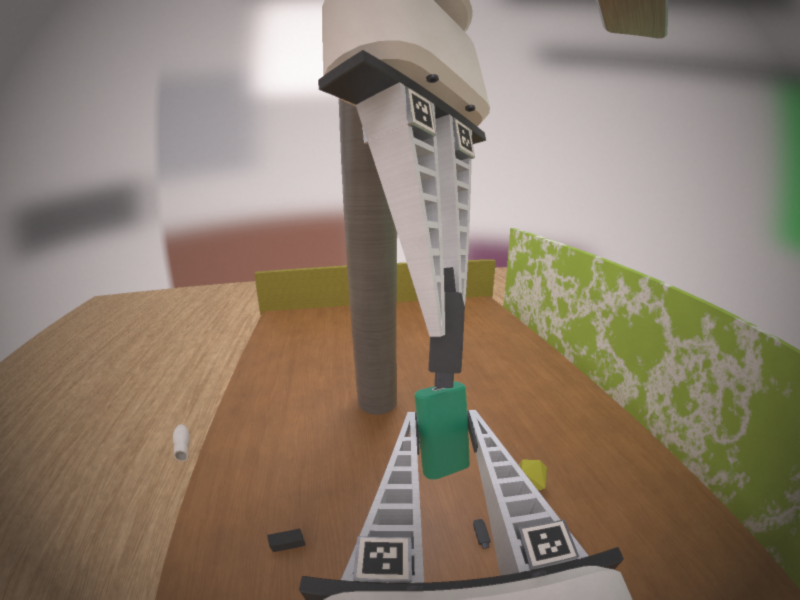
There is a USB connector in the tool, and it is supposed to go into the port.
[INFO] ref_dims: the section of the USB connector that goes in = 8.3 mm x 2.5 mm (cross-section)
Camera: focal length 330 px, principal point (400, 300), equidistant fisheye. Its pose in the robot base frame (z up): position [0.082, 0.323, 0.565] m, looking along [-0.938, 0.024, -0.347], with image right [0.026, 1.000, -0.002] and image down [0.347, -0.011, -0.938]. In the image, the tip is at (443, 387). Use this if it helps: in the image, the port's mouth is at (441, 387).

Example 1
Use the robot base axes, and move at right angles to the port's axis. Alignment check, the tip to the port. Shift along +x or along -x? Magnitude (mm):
-x, 16.8 mm

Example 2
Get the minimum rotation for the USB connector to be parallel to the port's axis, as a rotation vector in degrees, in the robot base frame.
[8, 3, 3]

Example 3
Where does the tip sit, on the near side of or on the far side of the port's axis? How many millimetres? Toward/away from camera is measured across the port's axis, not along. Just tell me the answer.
near side, 17.5 mm

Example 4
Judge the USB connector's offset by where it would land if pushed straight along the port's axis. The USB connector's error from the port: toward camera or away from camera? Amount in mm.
Toward camera, 17.5 mm.

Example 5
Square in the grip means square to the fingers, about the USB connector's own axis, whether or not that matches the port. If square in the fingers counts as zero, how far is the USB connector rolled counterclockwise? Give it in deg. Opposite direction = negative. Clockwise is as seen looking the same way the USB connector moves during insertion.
31

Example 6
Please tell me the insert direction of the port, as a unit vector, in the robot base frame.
[0.28, 0.10, -0.95]

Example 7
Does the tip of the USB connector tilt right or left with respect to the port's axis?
left

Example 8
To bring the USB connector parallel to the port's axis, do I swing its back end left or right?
left

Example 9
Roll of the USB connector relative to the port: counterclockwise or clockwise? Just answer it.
clockwise

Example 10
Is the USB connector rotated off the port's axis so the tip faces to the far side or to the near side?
near side

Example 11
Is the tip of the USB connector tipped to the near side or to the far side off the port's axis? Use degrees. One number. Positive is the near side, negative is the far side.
4
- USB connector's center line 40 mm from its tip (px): (448, 294)
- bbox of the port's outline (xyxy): [433, 385, 449, 390]
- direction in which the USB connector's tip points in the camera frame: [-0.04, 1.00, 0.01]
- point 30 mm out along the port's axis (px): (435, 327)
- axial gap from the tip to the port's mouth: 6.4 mm
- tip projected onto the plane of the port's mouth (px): (444, 400)
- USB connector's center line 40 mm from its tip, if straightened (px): (435, 295)
